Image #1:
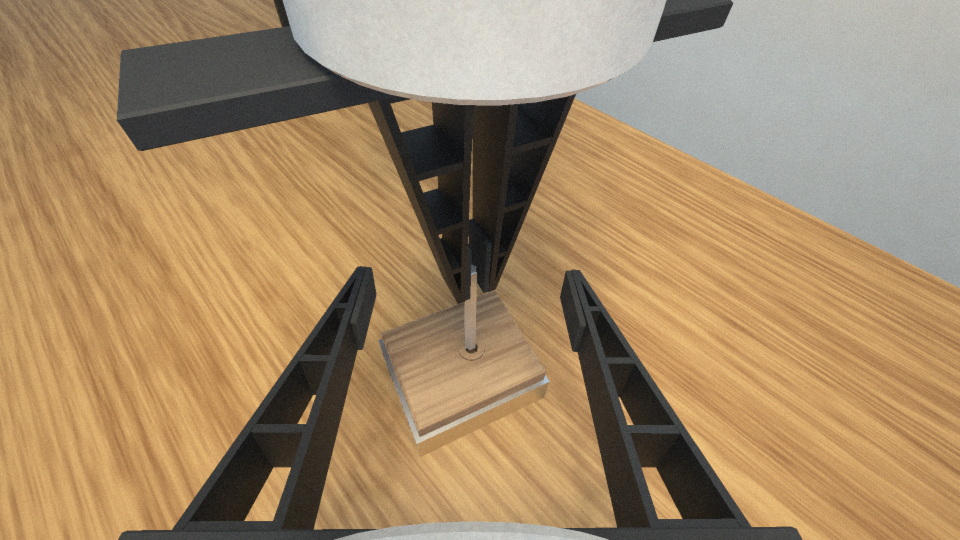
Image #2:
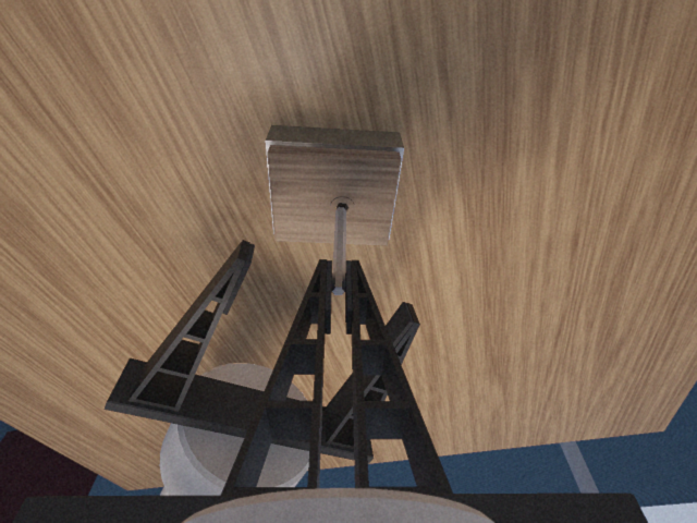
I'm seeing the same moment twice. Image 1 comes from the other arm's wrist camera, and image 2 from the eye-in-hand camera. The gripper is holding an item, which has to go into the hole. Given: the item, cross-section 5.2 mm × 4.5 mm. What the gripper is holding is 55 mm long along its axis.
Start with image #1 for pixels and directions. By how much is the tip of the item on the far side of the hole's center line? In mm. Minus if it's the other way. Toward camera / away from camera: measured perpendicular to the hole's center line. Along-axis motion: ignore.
0
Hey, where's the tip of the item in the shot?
(470, 345)
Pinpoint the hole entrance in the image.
(471, 347)
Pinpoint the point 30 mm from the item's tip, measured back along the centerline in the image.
(470, 308)
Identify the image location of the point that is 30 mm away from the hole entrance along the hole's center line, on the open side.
(472, 310)
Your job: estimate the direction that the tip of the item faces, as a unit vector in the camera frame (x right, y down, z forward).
[-0.02, 0.63, 0.78]
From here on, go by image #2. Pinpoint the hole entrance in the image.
(342, 208)
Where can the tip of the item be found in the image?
(341, 210)
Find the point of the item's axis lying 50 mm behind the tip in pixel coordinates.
(338, 283)
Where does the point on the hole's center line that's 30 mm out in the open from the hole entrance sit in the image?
(342, 246)
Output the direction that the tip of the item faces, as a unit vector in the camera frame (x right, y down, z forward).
[0.00, -0.66, 0.75]
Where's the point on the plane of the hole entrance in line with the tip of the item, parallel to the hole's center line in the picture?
(341, 208)
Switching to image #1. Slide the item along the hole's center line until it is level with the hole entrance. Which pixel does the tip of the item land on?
(470, 348)
